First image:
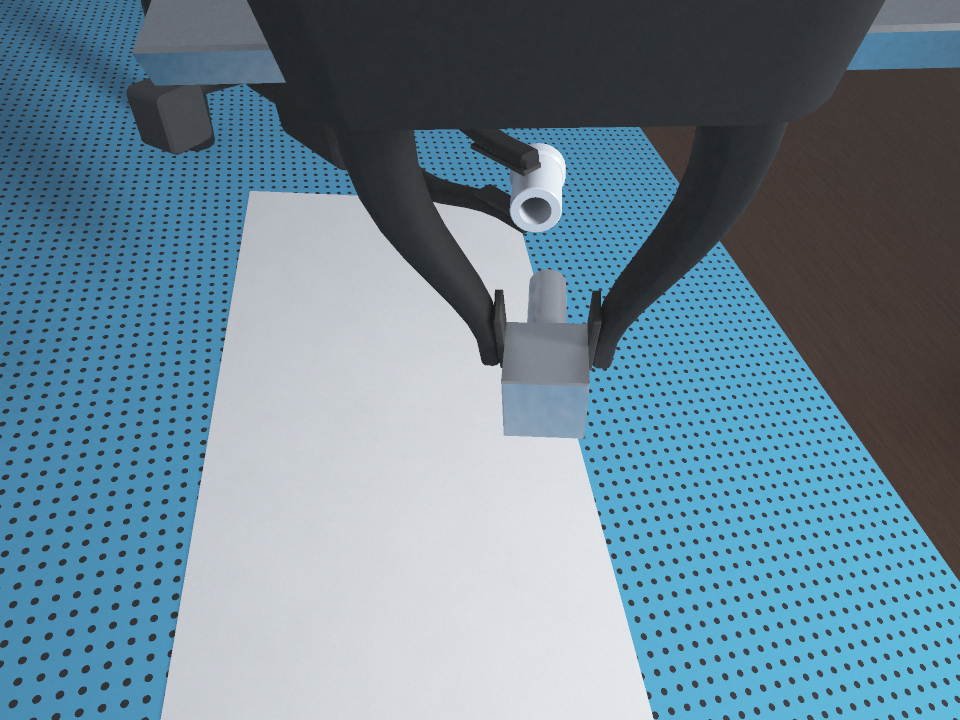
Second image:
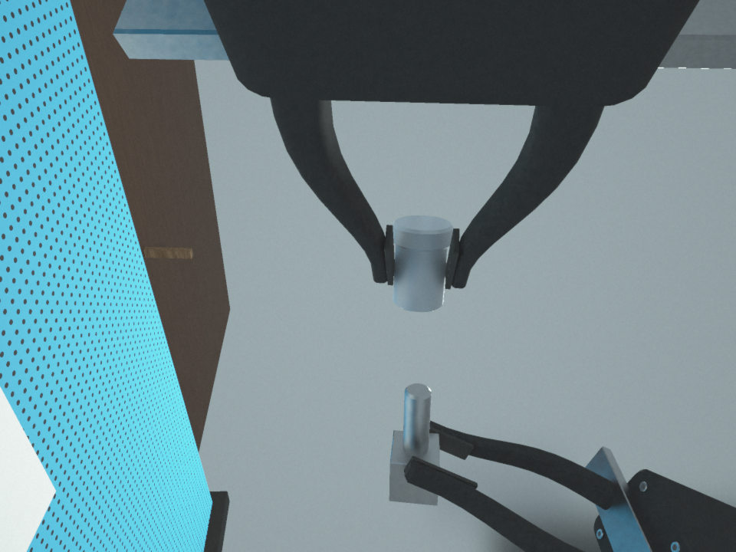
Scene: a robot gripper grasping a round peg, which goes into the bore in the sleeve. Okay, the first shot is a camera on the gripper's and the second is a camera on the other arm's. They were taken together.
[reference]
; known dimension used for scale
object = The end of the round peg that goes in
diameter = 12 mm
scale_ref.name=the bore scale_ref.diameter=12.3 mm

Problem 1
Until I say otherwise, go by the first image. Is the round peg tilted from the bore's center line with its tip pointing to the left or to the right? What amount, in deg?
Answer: 0°
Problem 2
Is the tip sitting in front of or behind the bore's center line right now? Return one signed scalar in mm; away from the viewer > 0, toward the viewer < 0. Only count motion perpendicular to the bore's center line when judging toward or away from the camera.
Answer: -2.7
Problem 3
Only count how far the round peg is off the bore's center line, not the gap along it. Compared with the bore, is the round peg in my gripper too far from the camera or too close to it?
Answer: It's too close to the camera.
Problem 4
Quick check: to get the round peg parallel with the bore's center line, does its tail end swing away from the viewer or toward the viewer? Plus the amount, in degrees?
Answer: 1° away
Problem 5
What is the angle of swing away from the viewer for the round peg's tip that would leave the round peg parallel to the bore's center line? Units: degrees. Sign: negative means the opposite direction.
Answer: -1
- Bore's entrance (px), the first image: (535, 211)
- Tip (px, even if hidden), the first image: (547, 281)
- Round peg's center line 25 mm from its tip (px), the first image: (546, 333)
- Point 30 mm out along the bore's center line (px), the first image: (532, 259)
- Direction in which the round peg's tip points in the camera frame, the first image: [0.09, -0.71, 0.70]
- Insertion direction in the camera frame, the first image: [0.09, -0.72, 0.68]
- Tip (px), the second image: (418, 389)
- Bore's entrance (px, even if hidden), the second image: (417, 301)
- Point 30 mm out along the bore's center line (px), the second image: (413, 365)
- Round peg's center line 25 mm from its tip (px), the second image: (416, 434)
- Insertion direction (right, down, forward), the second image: [0.02, -0.93, -0.38]
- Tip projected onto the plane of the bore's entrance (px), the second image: (424, 296)
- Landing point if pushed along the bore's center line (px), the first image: (549, 205)
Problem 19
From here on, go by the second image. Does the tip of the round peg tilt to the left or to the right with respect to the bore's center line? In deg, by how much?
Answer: 1° left
